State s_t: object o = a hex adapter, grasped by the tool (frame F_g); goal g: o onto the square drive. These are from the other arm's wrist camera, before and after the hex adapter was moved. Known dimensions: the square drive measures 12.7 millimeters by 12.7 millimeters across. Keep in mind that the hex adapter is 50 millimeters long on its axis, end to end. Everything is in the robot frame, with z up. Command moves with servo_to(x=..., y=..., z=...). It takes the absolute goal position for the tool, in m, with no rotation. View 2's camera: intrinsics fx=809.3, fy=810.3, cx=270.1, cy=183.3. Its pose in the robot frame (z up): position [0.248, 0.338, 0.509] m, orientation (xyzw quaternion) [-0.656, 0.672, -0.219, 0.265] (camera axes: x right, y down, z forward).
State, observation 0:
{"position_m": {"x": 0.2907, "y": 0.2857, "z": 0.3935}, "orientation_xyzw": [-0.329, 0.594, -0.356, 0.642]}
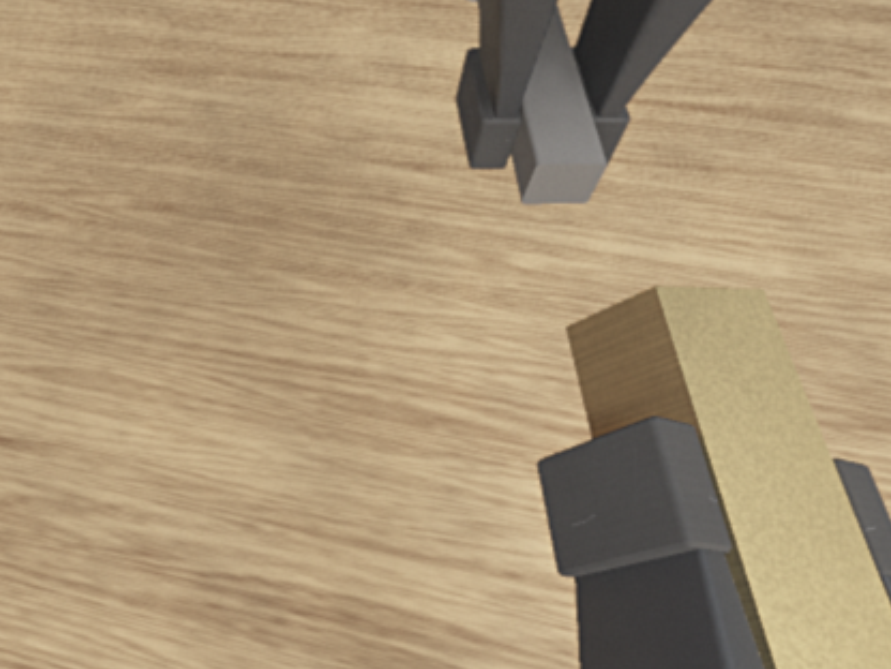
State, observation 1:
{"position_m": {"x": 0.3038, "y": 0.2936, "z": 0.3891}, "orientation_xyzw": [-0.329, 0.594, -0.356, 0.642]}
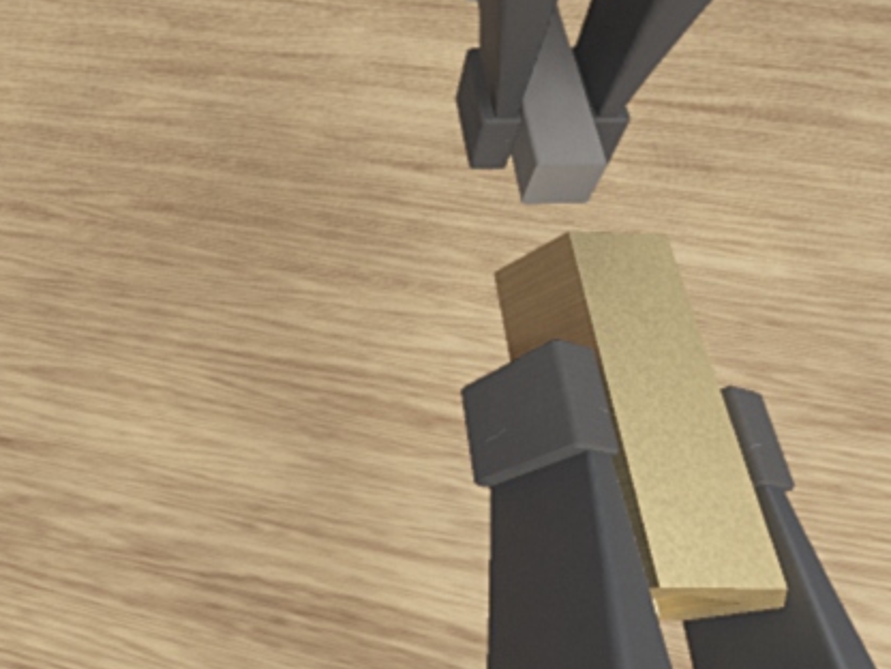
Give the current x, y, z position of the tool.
{"x": 0.3038, "y": 0.2936, "z": 0.3891}

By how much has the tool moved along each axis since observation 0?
{"x": 0.0131, "y": 0.0079, "z": -0.0044}
